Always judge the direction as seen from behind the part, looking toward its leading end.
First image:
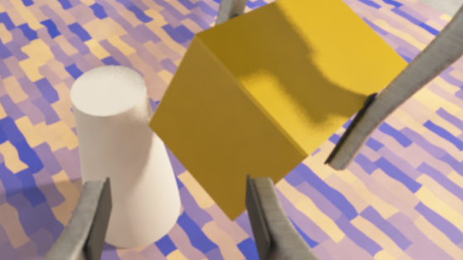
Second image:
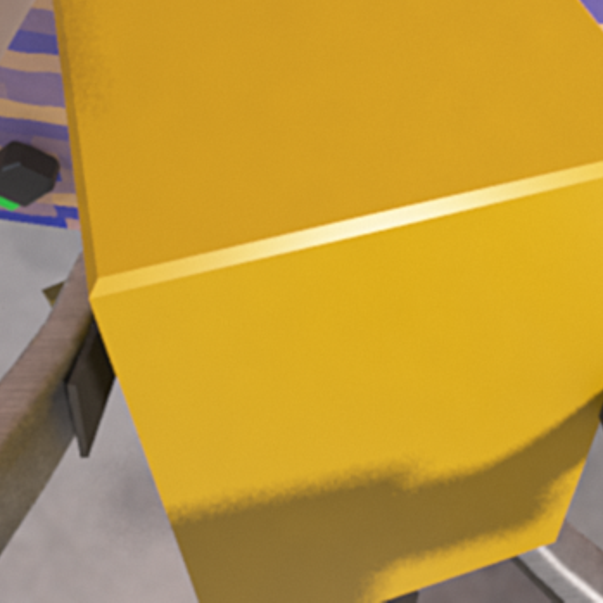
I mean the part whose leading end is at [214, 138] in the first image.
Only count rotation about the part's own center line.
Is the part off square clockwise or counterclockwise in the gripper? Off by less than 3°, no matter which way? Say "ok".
Counterclockwise

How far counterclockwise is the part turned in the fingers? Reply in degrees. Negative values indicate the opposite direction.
15.8

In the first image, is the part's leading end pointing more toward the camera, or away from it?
Toward
